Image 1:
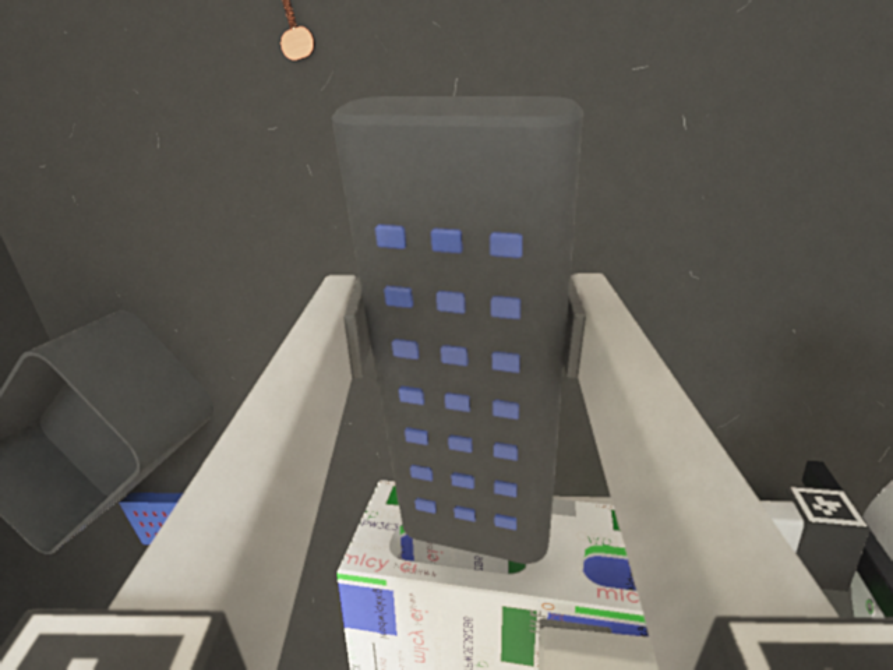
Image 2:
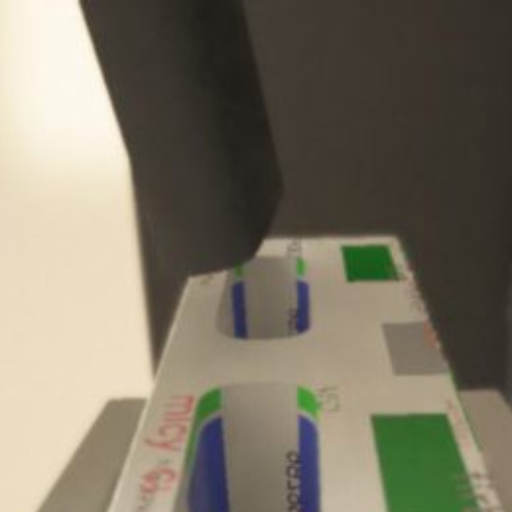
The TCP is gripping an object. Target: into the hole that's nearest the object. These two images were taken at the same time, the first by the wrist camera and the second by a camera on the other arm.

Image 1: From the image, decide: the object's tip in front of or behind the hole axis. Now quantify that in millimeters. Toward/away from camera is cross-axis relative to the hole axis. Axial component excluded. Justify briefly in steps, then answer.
Image 1: tip at (474, 530), hole at (459, 547)
Image 2: tip at (231, 232), hole at (266, 292)
Let g be the gap along the axis, d the offset away from image 1's camera, and s the offset to the right in image 1
s ≈ 4.4 mm
In image 1 it looks 4.1 mm out along the axis: 0.71 g + 0.71 d - 0.01 s = 4.1
In image 2 it looks -5.0 mm across the axis (right is positive): 0.99 d + 0.12 s = -5.0
Solving: g = 11.4 mm, d = -5.6 mm
Final answer: in front, 5.6 mm
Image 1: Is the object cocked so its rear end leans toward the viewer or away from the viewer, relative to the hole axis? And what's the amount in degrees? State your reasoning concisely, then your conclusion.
Tip at (474, 530)
50 mm back along its center line: (467, 389)
If it were straight, that would be at (474, 365)
The difference has a component of 20.9 px toward the viewer
At about 2.12 px/mm, that's 20.9 / 2.12 = 9.9 mm
Its rear end leans asin(9.9 / 50) = 11° that way, so its tip points away from the viewer
Final answer: toward, 11°
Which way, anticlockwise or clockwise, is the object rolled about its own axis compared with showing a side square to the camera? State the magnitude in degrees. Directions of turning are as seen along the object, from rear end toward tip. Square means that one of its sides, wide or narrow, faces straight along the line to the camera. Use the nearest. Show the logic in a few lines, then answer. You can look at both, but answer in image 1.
Across its tip, its midline runs from (409, 516) to (544, 545)
Square to the camera, that would run from (405, 533) to (544, 527)
So it's rolled about 16° clockwise
Final answer: clockwise, 16°
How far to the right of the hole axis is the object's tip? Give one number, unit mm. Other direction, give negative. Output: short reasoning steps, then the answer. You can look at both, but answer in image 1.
Tip at (474, 530), hole at (459, 547)
Gap along the axis ≈ 11.3 mm
Pushed straight in, it lands at (474, 562)
Its miss has a component of 15.6 px to the right
Scale that way ≈ 3.55 px/mm
Offset = 15.6 / 3.55 = 4.4 mm
Final answer: 4.4
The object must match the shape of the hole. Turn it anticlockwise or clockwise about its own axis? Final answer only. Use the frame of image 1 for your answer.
anticlockwise
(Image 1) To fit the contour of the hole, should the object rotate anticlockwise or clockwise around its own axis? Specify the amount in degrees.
anticlockwise, 6°
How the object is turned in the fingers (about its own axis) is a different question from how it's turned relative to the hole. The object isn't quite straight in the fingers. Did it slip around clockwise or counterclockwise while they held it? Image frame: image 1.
It slipped around clockwise, 15 degrees.
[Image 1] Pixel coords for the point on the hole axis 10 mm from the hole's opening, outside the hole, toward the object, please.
(458, 519)
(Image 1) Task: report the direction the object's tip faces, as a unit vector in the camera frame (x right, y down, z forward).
[0.06, 0.81, 0.58]
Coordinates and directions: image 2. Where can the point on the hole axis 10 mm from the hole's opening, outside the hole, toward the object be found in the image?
(263, 231)
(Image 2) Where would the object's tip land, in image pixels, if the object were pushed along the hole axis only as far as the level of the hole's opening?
(236, 303)
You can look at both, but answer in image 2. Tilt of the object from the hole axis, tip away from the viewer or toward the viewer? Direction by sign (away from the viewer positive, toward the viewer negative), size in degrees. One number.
-1
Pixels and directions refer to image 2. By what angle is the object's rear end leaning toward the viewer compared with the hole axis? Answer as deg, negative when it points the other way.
-1
